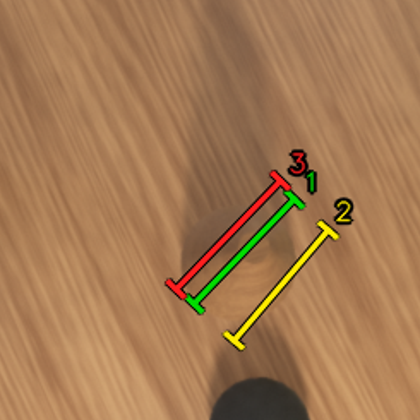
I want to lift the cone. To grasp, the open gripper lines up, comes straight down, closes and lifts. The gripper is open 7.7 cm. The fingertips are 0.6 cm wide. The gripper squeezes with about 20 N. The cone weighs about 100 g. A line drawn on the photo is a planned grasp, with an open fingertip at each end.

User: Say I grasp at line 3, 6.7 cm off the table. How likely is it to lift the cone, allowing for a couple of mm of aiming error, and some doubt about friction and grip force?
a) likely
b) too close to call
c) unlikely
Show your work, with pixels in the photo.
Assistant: Open fingertips: (176, 289) and (280, 180)
Way in: clear.
The fingers overlap it by 0.9 cm from their tips.
They meet a corner or a slope.
That's too steep for friction to hold.
Answer: c
